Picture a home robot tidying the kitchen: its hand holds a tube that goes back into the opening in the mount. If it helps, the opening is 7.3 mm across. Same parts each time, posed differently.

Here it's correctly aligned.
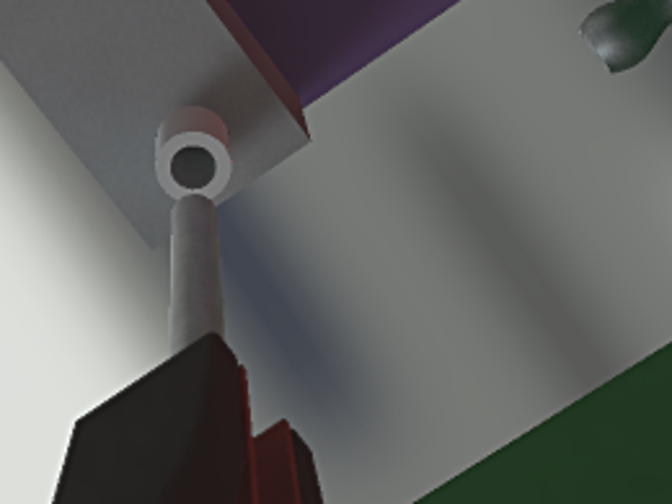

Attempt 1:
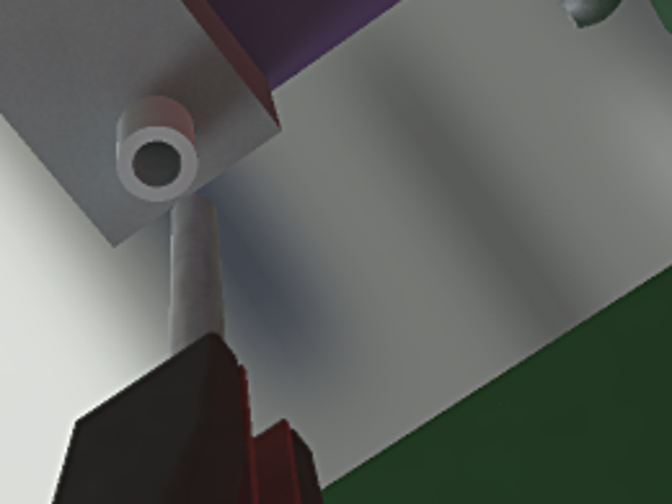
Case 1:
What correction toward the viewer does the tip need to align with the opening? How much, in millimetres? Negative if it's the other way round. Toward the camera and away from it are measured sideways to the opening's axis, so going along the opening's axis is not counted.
+6

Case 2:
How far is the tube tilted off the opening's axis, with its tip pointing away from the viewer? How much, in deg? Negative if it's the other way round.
+3

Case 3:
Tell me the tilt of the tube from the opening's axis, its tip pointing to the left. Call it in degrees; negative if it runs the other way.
-2

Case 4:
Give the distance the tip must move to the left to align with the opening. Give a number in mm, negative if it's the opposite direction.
+5

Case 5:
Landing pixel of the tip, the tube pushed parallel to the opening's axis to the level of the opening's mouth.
x=192, y=197

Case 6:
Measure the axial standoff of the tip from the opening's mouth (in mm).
6 mm

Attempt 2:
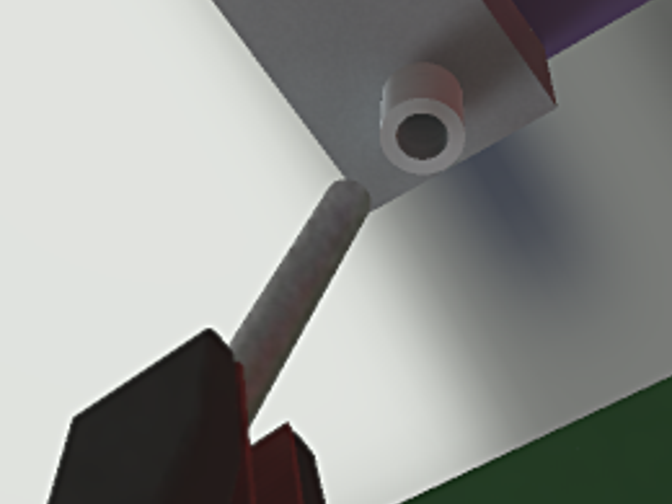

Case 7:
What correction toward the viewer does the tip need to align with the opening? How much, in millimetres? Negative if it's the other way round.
+7

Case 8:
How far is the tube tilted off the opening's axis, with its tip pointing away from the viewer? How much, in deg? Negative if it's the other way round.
+2

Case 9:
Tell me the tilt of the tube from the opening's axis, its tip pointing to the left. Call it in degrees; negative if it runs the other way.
-11

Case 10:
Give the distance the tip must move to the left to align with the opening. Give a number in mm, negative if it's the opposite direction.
-10

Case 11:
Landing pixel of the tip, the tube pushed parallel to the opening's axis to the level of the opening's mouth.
x=350, y=176

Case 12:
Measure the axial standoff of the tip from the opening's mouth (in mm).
7 mm

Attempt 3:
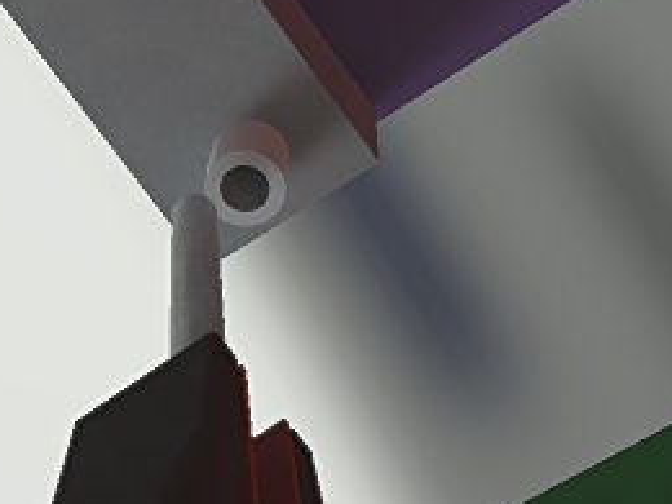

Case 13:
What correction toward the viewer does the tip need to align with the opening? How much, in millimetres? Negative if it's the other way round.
+4

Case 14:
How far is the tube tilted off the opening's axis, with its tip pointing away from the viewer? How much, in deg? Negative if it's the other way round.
+3

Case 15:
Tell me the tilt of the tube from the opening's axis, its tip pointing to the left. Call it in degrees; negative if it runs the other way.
+6

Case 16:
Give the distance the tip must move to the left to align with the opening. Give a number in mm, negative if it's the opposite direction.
-6

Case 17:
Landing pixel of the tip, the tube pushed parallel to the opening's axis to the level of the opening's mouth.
x=197, y=201

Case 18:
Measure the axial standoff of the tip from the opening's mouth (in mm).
5 mm

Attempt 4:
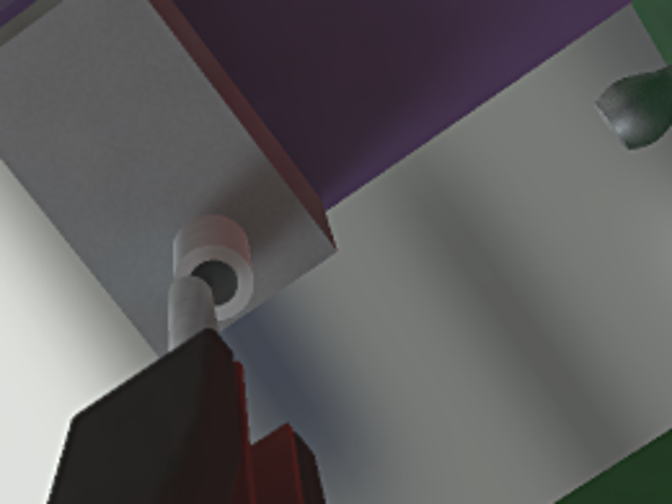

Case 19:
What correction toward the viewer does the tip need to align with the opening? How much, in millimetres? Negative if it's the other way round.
+1

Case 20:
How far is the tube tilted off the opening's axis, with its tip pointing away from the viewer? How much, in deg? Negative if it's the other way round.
+9

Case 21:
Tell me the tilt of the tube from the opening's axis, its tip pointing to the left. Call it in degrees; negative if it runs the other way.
+1

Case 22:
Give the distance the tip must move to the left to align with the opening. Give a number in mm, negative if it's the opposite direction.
-3

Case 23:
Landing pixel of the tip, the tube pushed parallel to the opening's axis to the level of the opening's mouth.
x=189, y=290

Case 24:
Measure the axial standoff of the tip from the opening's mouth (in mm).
3 mm

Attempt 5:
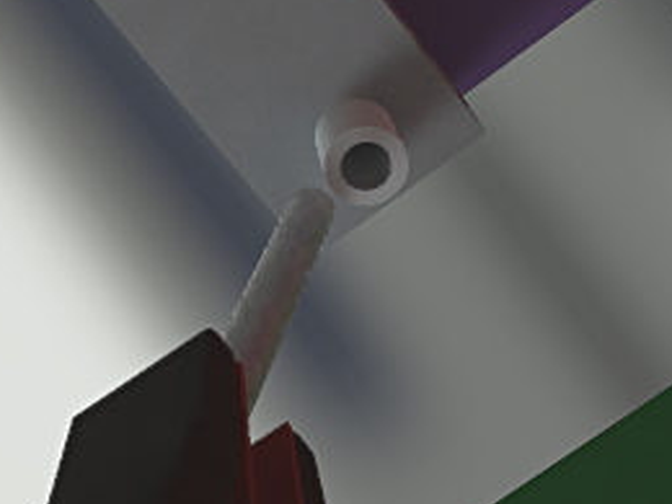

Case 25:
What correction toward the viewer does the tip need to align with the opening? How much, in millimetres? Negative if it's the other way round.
+3

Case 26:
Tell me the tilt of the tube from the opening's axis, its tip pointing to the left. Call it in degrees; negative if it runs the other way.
-16

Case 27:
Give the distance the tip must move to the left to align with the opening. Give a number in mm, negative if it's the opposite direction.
-9

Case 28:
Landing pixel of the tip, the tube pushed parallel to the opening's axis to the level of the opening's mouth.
x=310, y=204

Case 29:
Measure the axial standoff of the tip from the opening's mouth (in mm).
2 mm

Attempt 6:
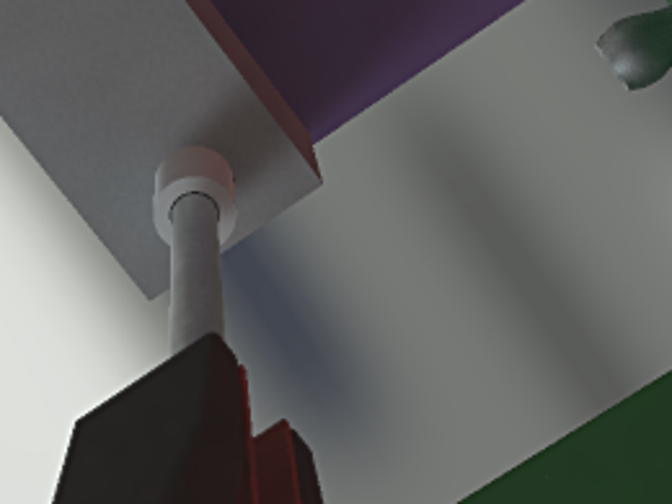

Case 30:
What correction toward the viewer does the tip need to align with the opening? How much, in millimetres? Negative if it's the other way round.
0

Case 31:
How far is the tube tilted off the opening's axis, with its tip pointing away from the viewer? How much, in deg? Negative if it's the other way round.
0

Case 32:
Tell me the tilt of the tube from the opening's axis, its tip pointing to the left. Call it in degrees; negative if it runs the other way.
0

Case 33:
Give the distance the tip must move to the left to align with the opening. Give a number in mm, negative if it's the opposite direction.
0

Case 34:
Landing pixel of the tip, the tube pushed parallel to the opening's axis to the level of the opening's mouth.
x=194, y=215

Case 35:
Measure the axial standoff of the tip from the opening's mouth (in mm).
0 mm

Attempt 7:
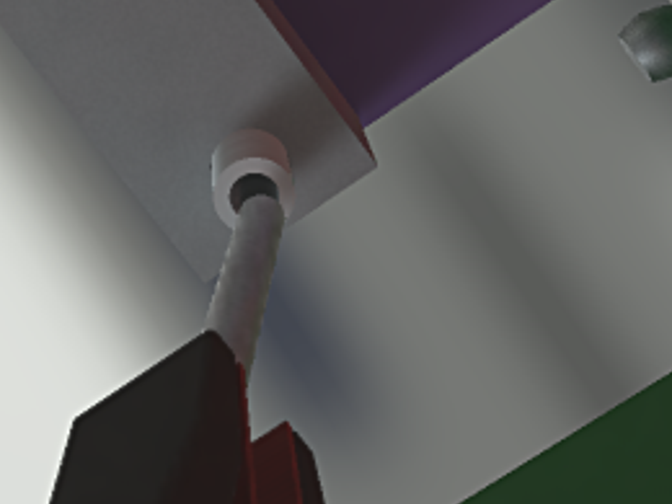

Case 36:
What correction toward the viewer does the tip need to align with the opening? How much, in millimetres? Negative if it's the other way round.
+2

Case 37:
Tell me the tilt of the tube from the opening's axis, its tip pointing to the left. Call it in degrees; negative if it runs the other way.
-9

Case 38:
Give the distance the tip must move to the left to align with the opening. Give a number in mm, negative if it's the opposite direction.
+1

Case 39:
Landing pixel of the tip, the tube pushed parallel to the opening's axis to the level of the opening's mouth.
x=260, y=207

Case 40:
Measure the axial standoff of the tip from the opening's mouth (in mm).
4 mm
